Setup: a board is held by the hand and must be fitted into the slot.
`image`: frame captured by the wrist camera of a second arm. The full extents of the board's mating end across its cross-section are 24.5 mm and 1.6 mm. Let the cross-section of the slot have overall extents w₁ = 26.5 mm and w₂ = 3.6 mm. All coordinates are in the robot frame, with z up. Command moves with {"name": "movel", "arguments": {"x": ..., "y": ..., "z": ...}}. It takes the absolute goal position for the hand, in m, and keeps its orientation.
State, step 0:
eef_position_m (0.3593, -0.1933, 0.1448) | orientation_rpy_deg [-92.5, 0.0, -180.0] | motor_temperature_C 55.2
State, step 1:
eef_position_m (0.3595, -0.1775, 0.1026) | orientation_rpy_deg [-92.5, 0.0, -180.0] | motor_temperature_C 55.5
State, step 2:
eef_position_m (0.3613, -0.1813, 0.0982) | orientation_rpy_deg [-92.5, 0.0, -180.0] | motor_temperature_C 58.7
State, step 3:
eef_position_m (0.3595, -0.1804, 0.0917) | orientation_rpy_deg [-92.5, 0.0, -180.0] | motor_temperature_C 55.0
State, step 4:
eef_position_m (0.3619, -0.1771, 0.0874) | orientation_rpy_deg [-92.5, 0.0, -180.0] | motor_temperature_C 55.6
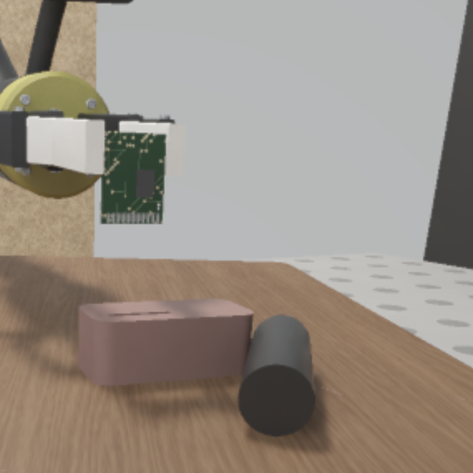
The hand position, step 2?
(0.3613, -0.1813, 0.0982)
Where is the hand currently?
(0.3619, -0.1771, 0.0874)
